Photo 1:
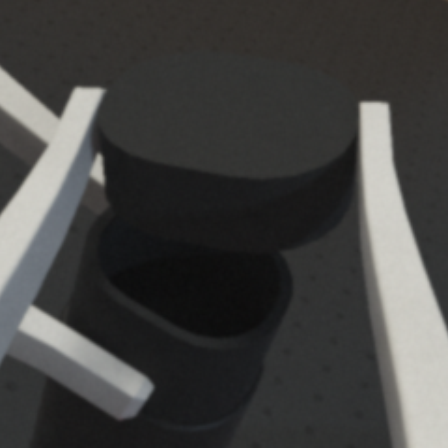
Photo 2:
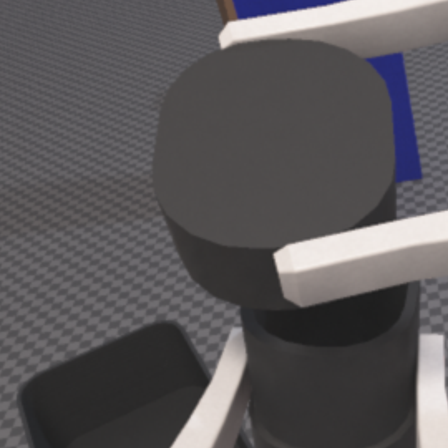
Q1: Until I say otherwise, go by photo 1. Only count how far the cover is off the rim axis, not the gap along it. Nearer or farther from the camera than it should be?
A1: farther
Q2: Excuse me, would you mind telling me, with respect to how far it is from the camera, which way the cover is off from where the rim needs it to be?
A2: Too far from the camera
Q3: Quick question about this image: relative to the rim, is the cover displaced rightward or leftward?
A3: It's displaced rightward.
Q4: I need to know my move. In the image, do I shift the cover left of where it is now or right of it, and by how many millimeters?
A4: Left of it, 1.6 mm
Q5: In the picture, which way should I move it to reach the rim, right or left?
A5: left
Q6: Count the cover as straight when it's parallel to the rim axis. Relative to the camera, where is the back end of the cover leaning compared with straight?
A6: Away from the camera
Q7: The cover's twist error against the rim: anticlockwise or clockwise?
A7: The twist error is anticlockwise.
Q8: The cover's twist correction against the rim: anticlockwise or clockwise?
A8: The twist correction is clockwise.
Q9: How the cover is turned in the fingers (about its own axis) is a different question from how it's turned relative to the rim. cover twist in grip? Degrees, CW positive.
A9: +13°
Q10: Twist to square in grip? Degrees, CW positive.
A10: -13°
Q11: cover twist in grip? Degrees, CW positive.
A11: +13°
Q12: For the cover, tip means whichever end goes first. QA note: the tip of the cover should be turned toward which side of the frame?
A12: Left
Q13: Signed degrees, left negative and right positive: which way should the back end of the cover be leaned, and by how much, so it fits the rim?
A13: +16°
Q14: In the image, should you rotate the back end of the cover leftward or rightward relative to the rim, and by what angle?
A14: Rightward, 16°
